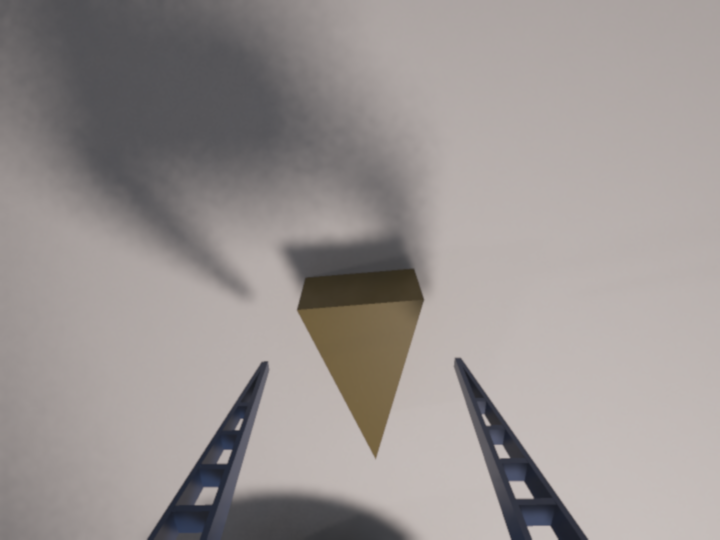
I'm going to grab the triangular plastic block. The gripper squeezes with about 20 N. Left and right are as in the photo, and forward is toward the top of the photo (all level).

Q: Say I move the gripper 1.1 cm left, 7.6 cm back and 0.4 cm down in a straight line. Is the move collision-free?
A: Yes
